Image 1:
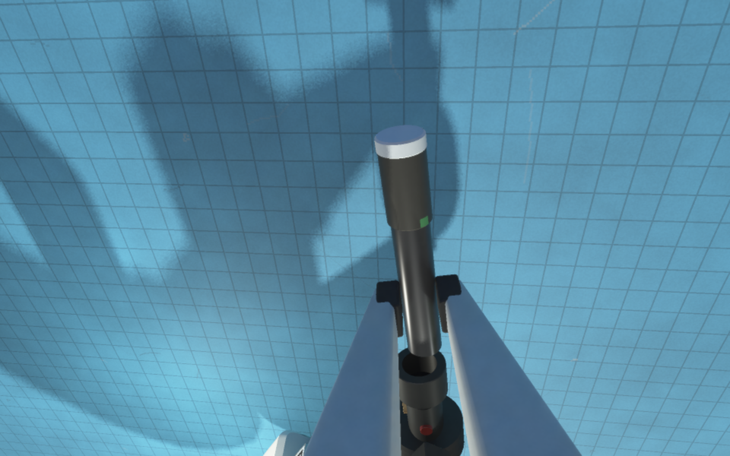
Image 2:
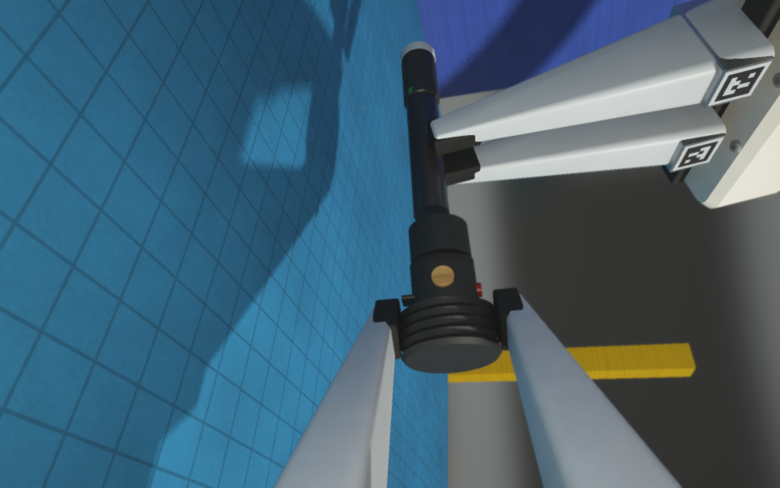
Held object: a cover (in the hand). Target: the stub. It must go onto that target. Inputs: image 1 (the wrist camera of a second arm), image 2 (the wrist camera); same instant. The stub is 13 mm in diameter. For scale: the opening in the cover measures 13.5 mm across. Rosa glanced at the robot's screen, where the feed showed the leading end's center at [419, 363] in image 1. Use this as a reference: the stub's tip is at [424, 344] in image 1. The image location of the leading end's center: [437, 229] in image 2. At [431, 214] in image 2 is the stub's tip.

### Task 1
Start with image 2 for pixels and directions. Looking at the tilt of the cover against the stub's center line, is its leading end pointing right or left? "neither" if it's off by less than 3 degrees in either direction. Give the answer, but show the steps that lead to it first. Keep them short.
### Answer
Leading end at [437, 229]
30 mm back along its center line: [446, 309]
If it were straight, that would be at [445, 309]
The difference has a component of 1.3 px right
At about 3.15 px/mm, that's 1.3 / 3.15 = 0.4 mm
Its tail end leans asin(0.4 / 30) = 1° that way, so its leading end points left
Final answer: neither

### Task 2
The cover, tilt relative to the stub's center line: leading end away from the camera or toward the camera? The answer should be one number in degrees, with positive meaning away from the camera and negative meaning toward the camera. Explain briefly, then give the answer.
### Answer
Leading end at [437, 229]
30 mm back along its center line: [446, 309]
If it were straight, that would be at [445, 309]
The difference has a component of 0.3 px toward the camera
At about 1.2 px/mm, that's 0.3 / 1.2 = 0.2 mm
Its tail end leans asin(0.2 / 30) = 0° that way
Final answer: 0

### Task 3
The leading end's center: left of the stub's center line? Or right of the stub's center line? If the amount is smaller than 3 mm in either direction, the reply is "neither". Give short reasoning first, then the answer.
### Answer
Leading end at [437, 229], stub at [431, 214]
Gap along the axis ≈ 8.0 mm
Pushed straight on, it lands at [435, 210]
Its miss has a component of 4.9 px right
Scale that way ≈ 2.8 px/mm
Offset = 4.9 / 2.8 = 1.8 mm
Final answer: neither

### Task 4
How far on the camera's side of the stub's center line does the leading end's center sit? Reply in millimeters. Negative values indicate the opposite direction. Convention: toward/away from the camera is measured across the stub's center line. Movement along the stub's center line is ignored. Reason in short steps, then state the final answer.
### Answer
Image 2: leading end at [437, 229], stub at [431, 214]
Image 1: leading end at [419, 363], stub at [424, 344]
Let g be the gap along the axis, d the offset away from image 2's camera, and s the offset to the right in image 2
s ≈ 1.7 mm
In image 2 it looks 5.2 mm out along the axis: 0.84 g + 0.54 d = 5.2
In image 1 it looks -2.9 mm across the axis (right is positive): 1.0 d + 0.01 s = -2.9
Solving: g = 8.1 mm, d = -2.9 mm
Final answer: 2.9
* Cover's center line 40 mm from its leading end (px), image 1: [427, 431]
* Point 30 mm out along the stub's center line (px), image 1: [430, 397]
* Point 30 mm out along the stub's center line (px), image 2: [438, 290]
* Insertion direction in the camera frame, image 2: [-0.03, -0.87, 0.50]
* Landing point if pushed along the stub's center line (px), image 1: [417, 348]
